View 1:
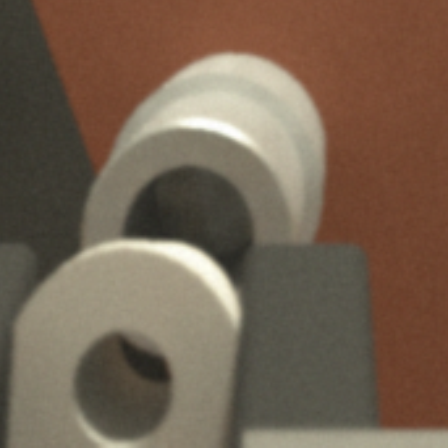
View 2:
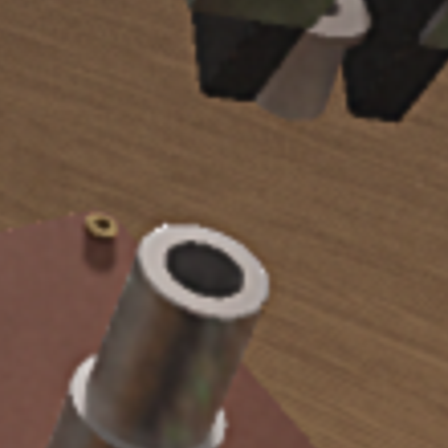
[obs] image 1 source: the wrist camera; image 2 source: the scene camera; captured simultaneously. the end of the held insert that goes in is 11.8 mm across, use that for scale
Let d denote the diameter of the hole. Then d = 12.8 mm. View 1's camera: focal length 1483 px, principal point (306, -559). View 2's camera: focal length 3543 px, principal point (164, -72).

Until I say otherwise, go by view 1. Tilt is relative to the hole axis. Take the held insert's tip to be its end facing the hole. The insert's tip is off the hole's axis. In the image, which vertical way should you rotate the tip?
Up
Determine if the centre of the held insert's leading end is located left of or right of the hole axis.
right
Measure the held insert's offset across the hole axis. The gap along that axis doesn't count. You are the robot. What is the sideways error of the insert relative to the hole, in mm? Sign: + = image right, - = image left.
+1.5 mm
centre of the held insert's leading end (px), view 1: (161, 332)
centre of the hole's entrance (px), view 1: (188, 239)
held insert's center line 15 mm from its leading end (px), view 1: (127, 381)
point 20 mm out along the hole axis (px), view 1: (163, 285)
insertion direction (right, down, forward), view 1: [0.03, 0.32, 0.95]
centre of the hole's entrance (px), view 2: (204, 269)
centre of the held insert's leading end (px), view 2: (286, 96)
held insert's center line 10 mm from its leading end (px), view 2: (306, 40)
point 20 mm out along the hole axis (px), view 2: (245, 168)
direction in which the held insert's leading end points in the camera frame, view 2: [-0.26, 0.82, 0.51]
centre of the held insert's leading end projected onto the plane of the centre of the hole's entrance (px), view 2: (214, 271)
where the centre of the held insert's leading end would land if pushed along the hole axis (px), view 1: (204, 241)
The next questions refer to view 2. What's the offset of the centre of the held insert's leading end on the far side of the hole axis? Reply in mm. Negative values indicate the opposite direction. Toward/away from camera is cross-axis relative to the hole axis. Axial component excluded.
0.5
